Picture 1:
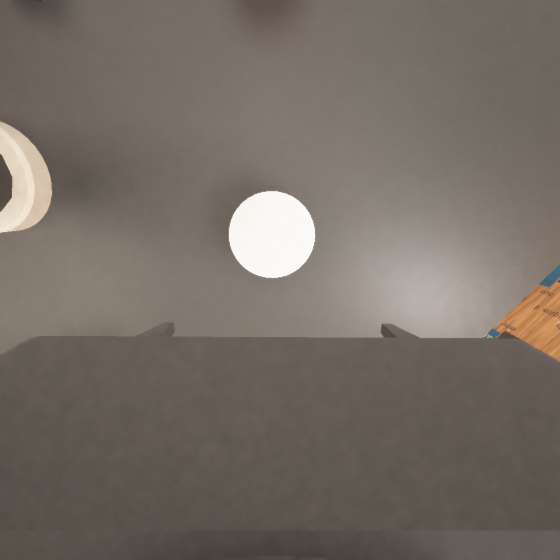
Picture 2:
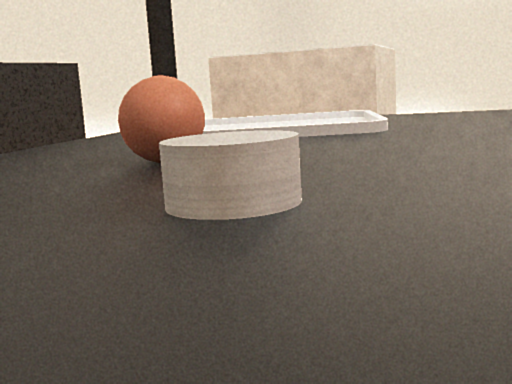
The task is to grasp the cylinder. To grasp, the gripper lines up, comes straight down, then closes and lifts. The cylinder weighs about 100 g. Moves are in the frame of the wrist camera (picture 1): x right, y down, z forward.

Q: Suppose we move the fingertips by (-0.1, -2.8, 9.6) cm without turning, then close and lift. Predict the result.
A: A finger catches its edge, and pushes it aside.

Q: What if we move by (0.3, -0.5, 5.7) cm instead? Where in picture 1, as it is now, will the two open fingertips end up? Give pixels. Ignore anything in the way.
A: (209, 305) and (355, 306)

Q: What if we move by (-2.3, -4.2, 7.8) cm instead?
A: (183, 257) and (315, 257)
